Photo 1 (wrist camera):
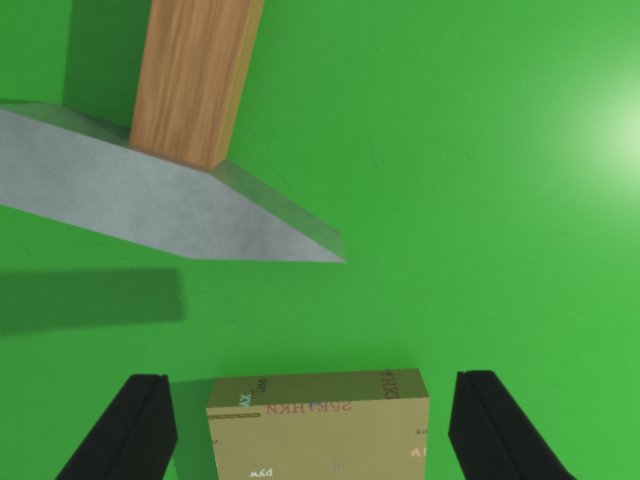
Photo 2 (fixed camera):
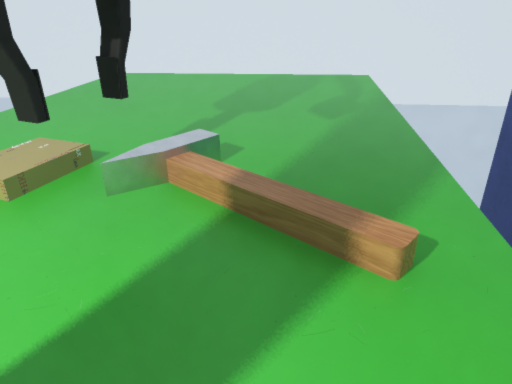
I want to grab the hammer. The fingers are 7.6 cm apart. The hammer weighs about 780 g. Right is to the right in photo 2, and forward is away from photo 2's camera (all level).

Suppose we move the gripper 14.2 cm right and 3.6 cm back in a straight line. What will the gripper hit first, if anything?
Nothing
